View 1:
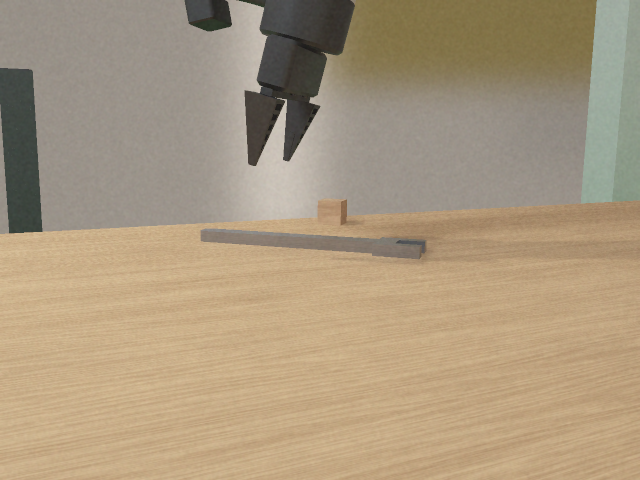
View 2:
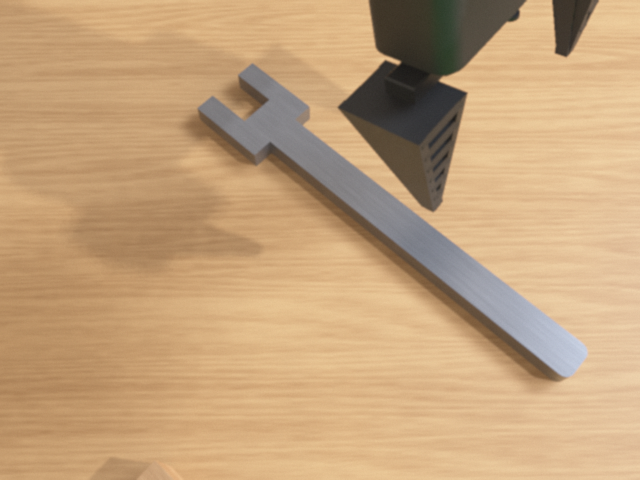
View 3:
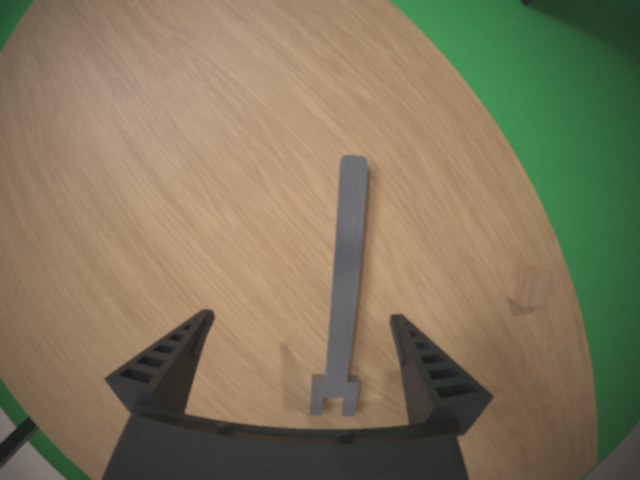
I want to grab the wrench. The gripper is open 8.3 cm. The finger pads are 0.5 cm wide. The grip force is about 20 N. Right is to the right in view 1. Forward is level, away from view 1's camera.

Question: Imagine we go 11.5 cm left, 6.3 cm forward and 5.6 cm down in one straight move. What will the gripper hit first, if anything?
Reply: Nothing
